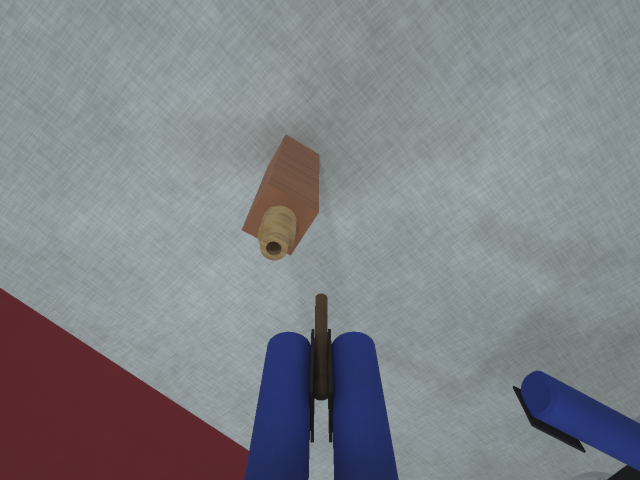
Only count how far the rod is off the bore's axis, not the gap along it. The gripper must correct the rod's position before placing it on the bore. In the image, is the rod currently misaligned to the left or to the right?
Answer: To the right
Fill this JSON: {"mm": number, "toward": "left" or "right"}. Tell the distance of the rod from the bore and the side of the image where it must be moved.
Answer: {"mm": 17.9, "toward": "left"}
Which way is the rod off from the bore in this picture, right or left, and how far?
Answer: Right, 17.9 mm
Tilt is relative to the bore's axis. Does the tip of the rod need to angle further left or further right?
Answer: Further right
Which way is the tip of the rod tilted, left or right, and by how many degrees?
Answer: Left, 2 degrees
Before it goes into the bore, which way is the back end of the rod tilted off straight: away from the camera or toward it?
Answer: The back end is tilted 16° away from the camera.
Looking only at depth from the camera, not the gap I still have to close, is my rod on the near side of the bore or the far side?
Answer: It's on the far side.
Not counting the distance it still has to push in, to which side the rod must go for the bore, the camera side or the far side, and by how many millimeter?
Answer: To the camera side, 10.5 mm.
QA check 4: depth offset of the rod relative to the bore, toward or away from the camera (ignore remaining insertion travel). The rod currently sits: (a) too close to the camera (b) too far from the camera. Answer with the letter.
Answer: b
